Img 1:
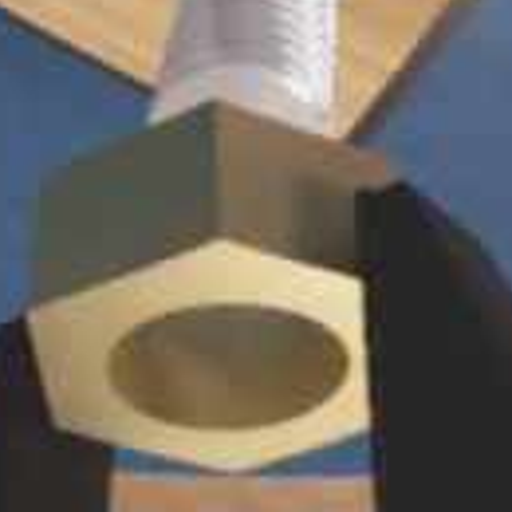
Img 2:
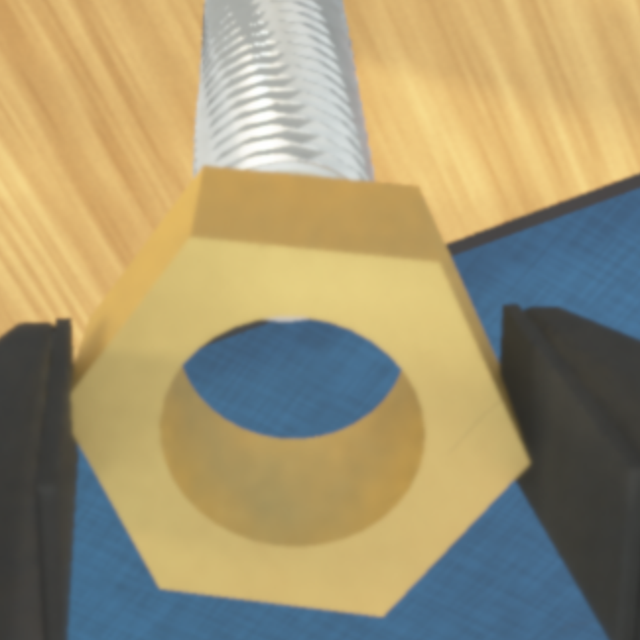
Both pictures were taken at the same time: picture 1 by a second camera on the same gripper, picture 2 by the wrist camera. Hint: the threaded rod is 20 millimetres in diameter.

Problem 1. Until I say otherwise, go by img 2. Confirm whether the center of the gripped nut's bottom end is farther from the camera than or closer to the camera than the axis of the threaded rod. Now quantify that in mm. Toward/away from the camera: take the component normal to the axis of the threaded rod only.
0.0 mm
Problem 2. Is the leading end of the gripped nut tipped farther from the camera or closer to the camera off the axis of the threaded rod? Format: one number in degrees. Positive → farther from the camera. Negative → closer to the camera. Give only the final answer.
10
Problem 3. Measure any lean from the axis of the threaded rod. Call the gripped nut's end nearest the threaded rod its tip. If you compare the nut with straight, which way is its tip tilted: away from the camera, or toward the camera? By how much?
Away from the camera, 10 degrees
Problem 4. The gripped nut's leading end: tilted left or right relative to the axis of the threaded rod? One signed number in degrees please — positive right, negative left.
1
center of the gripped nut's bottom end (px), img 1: (221, 231)
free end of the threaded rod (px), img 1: (236, 137)
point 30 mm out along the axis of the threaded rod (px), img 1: (204, 336)
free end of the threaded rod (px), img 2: (285, 247)
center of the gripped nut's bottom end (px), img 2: (290, 339)
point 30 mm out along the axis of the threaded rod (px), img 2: (296, 445)
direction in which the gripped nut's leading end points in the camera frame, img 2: [0.12, -0.35, 0.93]
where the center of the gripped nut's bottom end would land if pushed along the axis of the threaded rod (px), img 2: (285, 247)
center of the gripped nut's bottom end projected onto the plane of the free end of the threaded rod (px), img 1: (236, 137)
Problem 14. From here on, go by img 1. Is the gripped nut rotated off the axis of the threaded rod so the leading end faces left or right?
left
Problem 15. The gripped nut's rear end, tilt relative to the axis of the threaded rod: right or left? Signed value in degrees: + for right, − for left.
8
